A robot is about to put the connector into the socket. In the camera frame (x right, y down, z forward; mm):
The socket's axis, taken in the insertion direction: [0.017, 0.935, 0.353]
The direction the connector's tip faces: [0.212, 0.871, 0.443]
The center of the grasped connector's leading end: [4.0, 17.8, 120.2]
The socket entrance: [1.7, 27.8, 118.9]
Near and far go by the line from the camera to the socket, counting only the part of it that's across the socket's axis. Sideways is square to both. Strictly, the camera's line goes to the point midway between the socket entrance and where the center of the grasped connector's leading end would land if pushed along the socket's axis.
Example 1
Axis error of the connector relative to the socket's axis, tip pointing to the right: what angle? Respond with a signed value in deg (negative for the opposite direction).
11
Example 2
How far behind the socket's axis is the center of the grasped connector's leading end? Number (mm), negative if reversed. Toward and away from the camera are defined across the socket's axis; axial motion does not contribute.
4.8
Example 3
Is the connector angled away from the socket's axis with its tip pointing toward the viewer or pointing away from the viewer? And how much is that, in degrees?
Away, 6 deg
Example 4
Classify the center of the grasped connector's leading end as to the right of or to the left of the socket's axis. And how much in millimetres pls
Right, 2.4 mm
